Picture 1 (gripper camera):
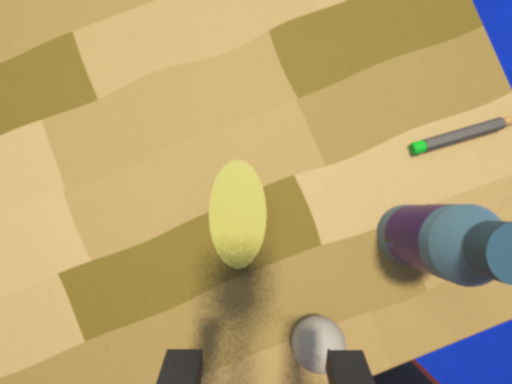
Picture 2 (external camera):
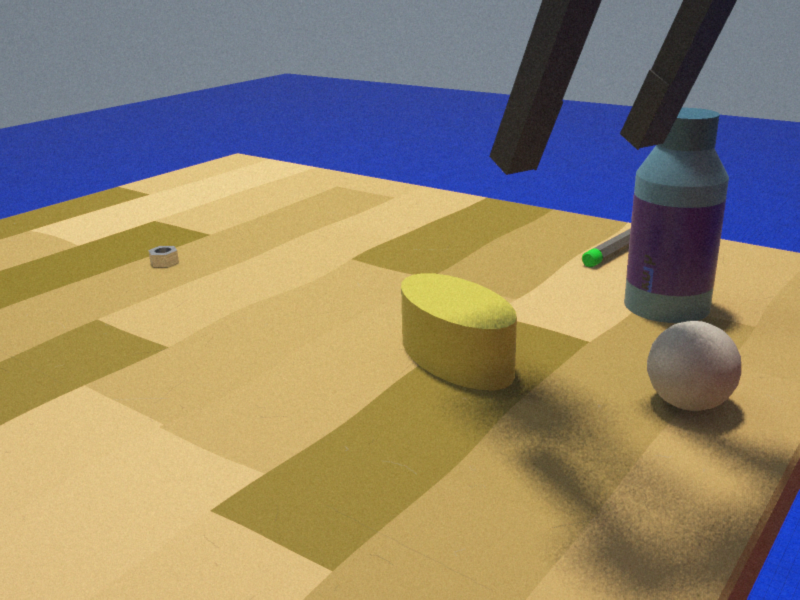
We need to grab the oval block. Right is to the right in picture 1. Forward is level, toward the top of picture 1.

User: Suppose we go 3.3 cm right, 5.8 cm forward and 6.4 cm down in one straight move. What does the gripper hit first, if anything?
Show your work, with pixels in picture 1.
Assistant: Path of the gripper's tip: (264, 357) to (313, 214)
Height above the table: 10.8 cm to 4.4 cm
Nothing is in the way.
Answer: Nothing
